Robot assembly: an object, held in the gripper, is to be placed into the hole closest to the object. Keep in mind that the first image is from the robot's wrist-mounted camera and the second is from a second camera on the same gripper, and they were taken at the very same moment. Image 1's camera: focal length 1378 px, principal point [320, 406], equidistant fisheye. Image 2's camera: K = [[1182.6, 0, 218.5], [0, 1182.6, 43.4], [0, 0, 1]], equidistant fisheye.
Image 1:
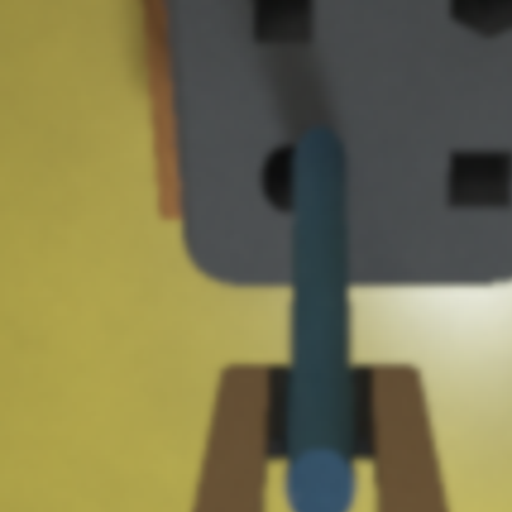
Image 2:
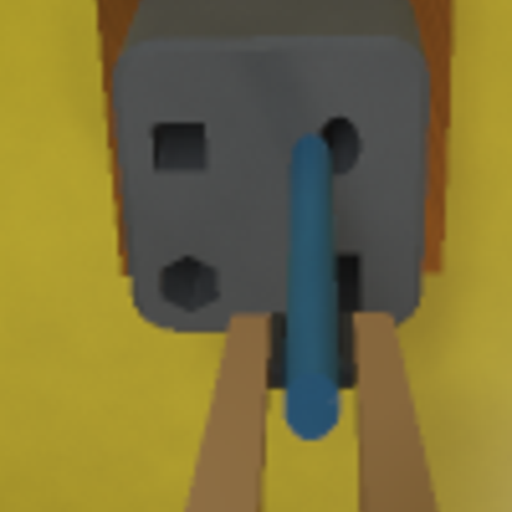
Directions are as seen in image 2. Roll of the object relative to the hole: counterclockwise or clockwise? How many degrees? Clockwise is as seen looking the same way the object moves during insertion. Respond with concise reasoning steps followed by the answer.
Across its leading end, its midline runs from [290, 163] to [331, 162]
Matched to the hole, that would run from [290, 163] to [331, 162]
So it's rolled about 0°
Final answer: 0°
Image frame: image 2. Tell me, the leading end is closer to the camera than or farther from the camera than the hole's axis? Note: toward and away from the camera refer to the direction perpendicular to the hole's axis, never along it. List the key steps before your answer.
Image 2: leading end at [311, 163], hole at [338, 146]
Image 1: leading end at [320, 160], hole at [286, 179]
Let g be the gap along the axis, d the offset away from image 2's camera, and s the offset to the right in image 2
s ≈ -5.6 mm
In image 2 it looks 3.0 mm out along the axis: 0.45 g + 0.89 d + 0.02 s = 3.0
In image 1 it looks -3.2 mm out along the axis: 0.51 g - 0.86 d + 0.07 s = -3.2
Solving: g = 0.2 mm, d = 3.4 mm
Final answer: farther
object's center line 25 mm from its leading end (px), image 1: [320, 245]
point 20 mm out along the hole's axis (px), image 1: [284, 247]
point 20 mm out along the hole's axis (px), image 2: [341, 195]
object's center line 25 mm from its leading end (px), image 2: [311, 226]
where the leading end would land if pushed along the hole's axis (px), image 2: [311, 162]
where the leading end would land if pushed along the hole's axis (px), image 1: [320, 160]
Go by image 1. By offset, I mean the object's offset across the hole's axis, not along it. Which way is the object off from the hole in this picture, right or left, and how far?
Right, 5.4 mm
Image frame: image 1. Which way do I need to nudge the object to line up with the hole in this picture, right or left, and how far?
Left, 5.4 mm
